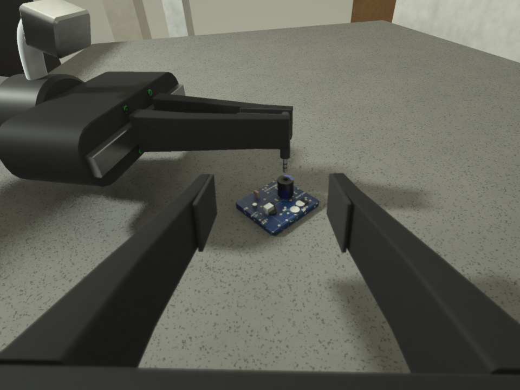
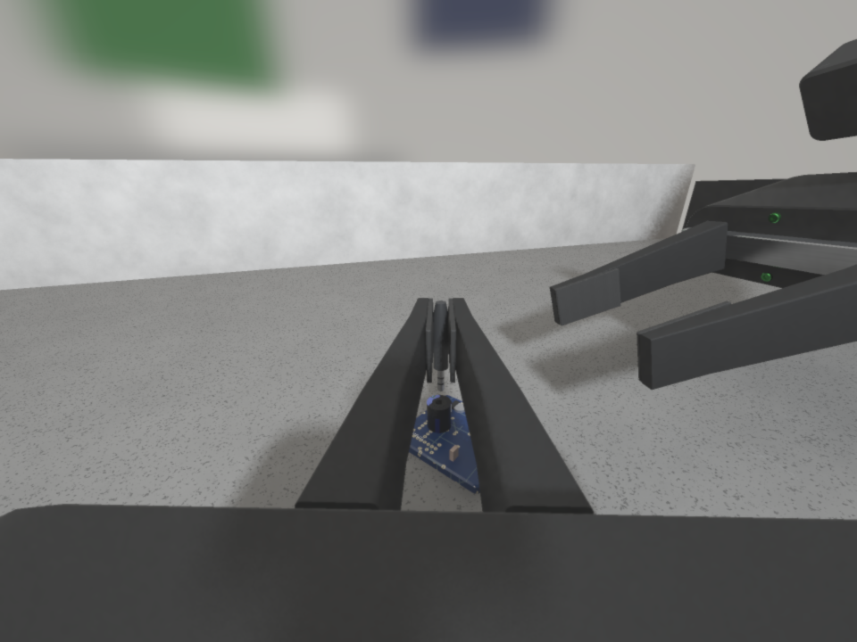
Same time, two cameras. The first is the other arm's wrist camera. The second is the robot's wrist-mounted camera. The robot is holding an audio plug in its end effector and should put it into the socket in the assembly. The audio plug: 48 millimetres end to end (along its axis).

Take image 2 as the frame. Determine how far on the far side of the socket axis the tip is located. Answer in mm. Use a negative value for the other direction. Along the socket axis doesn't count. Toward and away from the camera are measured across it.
-0.3
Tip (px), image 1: [285, 172]
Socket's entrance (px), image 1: [285, 179]
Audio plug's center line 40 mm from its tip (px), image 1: [285, 124]
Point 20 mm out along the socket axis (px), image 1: [285, 158]
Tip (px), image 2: [440, 390]
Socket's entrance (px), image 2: [439, 402]
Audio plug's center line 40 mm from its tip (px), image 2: [440, 319]
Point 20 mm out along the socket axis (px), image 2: [439, 369]
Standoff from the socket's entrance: 7.8 mm
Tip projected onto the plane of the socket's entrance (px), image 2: [440, 402]
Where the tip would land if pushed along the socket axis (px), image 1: [285, 180]
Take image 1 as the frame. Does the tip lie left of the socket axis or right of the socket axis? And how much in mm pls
Left, 0.4 mm
